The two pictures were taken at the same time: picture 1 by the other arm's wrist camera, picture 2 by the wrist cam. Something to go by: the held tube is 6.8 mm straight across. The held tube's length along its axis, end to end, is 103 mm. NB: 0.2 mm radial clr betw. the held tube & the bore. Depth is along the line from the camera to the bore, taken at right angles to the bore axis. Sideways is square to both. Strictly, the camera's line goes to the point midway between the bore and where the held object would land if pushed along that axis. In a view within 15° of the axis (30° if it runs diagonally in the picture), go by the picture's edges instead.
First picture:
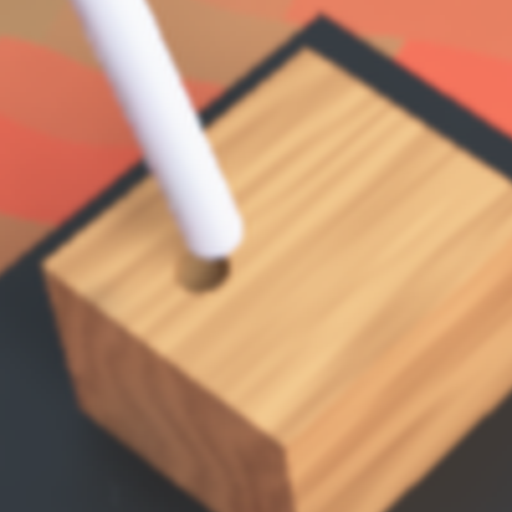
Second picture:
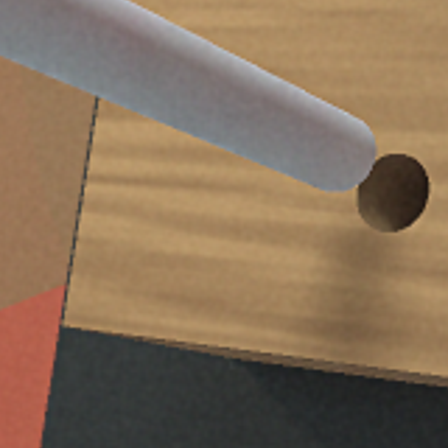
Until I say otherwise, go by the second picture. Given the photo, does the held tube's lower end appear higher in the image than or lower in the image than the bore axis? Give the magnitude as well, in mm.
2 mm higher
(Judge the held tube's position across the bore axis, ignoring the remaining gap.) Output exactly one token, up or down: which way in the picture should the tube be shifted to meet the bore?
down
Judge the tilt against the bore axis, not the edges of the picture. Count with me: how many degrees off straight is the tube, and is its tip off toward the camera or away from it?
9 degrees, away from the camera.
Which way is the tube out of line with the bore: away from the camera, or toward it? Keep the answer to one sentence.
It is out of line away from the camera.
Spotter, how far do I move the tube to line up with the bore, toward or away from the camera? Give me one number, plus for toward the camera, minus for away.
+2 mm
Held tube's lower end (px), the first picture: [213, 232]
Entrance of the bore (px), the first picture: [202, 270]
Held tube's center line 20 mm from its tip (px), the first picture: [173, 144]
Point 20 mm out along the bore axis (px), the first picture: [182, 167]
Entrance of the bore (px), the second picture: [392, 193]
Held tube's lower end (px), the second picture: [338, 153]
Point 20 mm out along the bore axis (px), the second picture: [270, 153]
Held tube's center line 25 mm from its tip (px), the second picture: [219, 98]
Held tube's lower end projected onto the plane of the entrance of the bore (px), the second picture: [384, 169]
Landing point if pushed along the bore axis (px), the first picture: [221, 273]
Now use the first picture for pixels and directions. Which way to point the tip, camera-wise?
Toward the camera.
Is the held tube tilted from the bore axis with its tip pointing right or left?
Right
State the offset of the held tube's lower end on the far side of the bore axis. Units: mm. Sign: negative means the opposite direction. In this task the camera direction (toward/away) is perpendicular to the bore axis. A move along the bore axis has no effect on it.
-1
